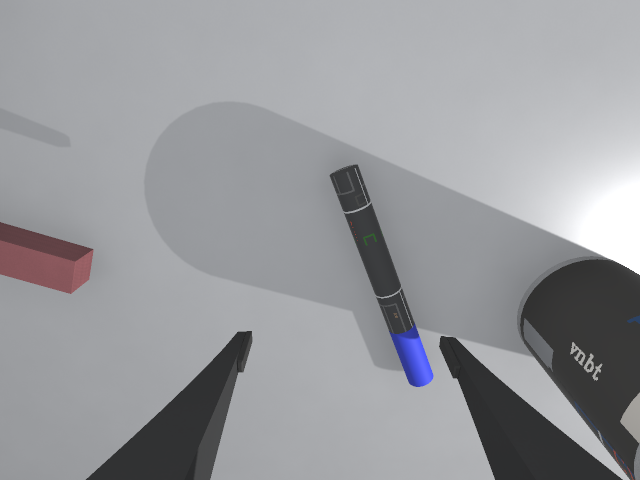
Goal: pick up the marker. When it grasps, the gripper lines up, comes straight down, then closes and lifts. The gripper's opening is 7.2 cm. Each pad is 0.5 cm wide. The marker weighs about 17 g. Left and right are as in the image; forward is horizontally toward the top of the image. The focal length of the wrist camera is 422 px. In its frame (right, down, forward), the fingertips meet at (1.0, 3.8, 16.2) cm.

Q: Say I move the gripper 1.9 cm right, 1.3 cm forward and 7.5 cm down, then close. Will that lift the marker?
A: No
